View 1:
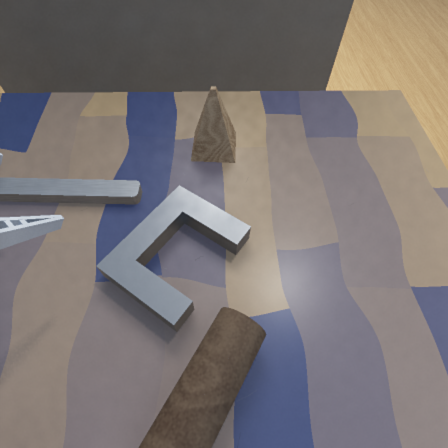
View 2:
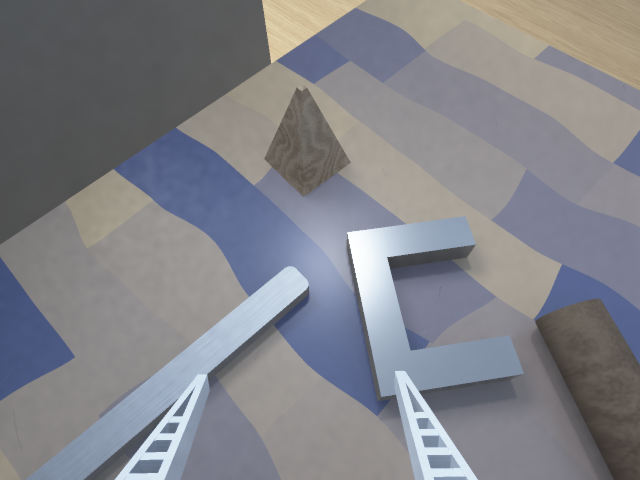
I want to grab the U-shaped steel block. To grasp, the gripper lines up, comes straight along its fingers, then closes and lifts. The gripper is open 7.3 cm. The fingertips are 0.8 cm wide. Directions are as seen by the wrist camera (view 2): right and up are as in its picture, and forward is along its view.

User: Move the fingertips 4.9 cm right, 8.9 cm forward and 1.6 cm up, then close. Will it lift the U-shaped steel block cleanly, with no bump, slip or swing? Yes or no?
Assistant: Yes
